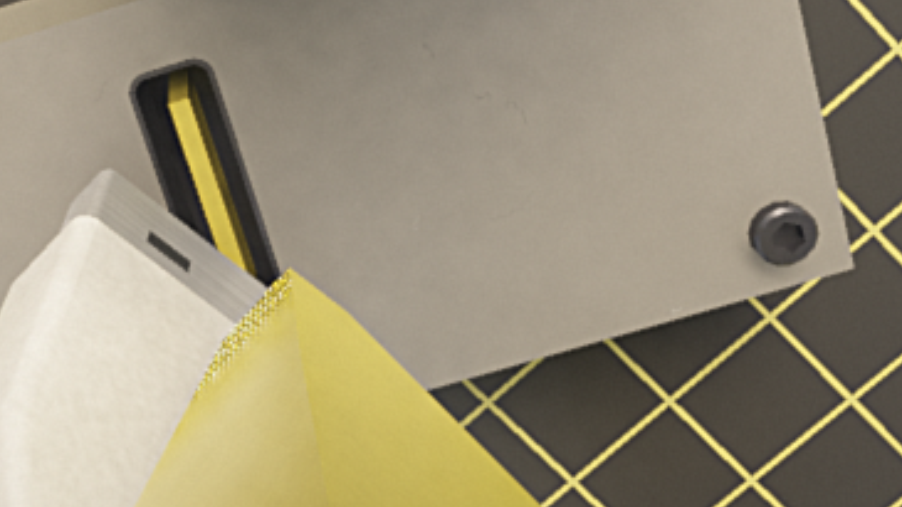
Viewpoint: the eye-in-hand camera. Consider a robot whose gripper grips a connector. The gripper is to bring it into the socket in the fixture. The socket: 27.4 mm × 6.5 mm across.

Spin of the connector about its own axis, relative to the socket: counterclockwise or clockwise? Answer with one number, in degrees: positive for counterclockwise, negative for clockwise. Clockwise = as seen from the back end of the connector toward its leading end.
33
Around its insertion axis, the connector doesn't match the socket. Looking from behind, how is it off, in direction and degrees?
Counter-clockwise by 33°
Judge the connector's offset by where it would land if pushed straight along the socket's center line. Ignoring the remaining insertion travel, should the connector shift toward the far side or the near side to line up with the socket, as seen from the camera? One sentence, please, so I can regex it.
It should shift toward the near side.
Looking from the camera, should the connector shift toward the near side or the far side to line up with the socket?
Near side
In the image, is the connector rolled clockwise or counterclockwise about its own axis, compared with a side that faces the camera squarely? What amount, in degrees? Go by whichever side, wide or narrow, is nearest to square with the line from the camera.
Clockwise, 30°
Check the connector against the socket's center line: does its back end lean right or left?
Left
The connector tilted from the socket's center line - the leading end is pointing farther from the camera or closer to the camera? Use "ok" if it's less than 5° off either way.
Closer
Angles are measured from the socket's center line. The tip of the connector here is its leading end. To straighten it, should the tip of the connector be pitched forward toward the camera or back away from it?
The tip should be pitched back away from the camera.
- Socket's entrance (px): (216, 216)
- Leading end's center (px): (209, 280)
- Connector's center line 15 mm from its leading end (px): (188, 392)
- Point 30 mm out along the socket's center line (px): (229, 398)
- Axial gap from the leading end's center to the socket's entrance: 2.9 mm
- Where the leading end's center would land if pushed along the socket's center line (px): (208, 265)
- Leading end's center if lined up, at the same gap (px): (217, 230)
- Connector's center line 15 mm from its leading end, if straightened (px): (214, 368)
